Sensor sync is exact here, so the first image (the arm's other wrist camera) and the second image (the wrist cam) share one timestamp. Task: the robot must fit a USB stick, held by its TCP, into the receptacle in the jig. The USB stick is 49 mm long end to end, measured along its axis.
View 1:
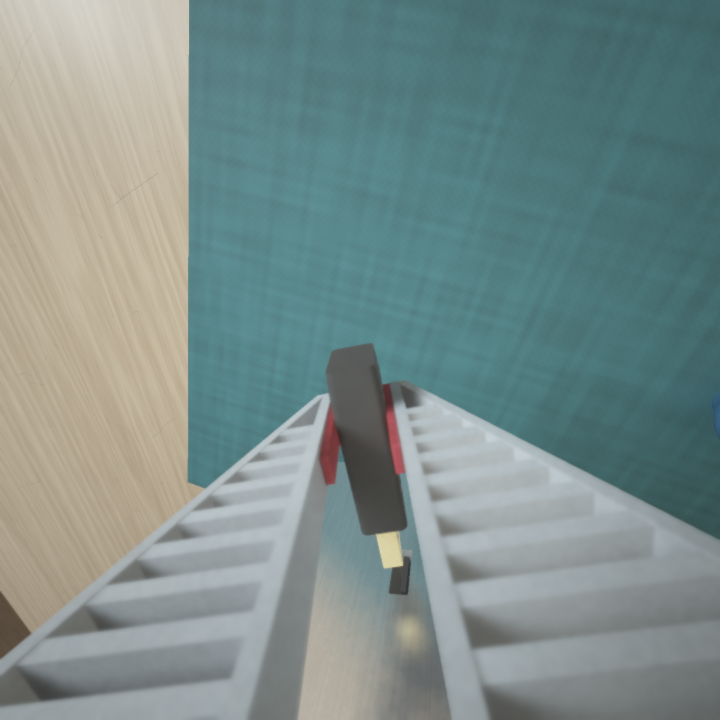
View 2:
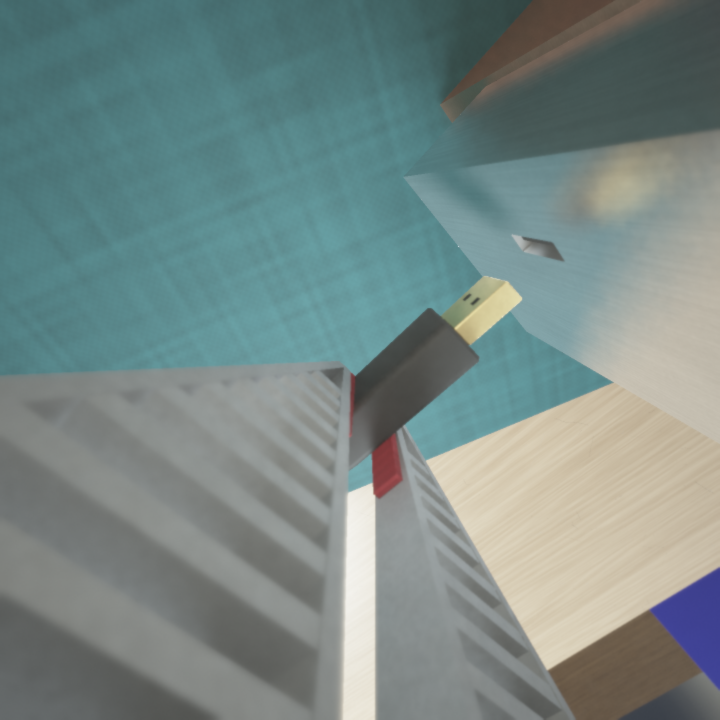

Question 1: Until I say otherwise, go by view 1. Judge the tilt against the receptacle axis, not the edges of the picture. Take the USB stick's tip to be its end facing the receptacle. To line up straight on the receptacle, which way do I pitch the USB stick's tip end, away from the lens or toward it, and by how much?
Away from the lens, 2.3°
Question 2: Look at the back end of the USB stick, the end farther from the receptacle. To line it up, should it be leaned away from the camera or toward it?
Toward it
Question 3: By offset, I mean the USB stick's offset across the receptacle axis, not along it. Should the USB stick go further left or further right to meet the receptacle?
right
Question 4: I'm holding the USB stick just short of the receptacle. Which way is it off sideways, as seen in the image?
Left.
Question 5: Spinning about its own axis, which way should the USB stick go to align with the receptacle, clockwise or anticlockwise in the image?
It should go clockwise.
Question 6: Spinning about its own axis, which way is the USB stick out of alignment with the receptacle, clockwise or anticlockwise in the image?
It's out anticlockwise.
